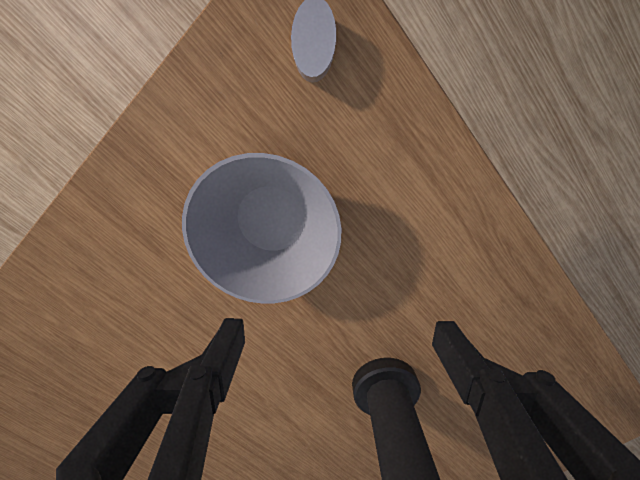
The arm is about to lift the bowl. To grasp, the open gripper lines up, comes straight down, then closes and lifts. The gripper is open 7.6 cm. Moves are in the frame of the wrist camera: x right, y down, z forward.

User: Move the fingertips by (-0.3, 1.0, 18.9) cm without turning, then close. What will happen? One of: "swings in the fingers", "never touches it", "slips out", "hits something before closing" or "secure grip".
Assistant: hits something before closing

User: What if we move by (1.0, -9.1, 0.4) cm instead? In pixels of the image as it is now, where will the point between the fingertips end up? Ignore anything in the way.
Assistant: (362, 109)

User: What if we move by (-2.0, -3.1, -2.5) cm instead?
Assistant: (280, 258)
